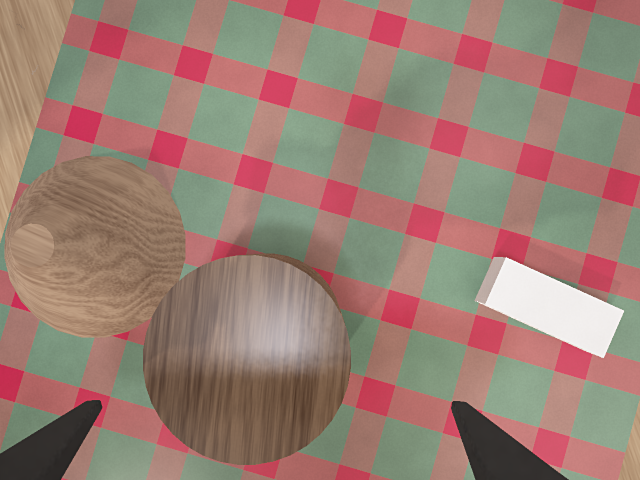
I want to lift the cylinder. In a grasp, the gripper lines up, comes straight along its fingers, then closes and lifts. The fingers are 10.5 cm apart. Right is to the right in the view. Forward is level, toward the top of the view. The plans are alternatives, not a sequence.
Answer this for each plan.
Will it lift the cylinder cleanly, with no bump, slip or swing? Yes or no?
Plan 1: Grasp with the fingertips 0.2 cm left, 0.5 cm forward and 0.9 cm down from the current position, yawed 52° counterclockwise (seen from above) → No
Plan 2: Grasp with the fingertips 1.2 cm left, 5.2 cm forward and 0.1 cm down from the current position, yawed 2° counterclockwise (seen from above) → No
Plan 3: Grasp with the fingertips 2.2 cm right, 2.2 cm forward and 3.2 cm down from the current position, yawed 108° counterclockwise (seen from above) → No
